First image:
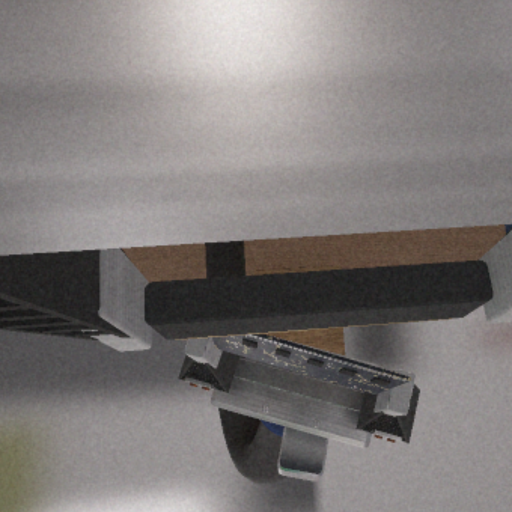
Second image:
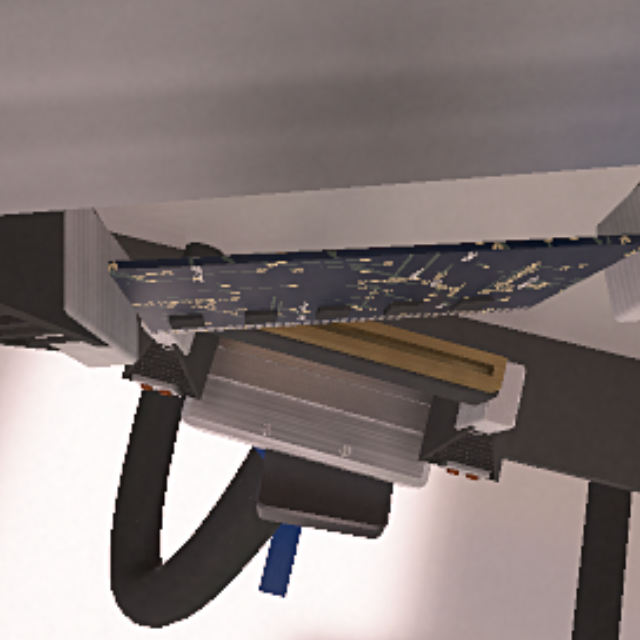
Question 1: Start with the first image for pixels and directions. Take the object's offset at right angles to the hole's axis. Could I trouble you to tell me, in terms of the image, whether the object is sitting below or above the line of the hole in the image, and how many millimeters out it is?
Below, 4.8 mm
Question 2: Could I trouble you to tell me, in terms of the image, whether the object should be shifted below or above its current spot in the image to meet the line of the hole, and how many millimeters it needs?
Above, 4.8 mm
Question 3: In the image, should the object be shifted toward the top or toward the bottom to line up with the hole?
Toward the top
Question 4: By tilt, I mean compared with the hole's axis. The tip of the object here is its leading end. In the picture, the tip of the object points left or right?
right
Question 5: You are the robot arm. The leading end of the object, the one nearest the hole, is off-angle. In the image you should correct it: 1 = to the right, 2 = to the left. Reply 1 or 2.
2
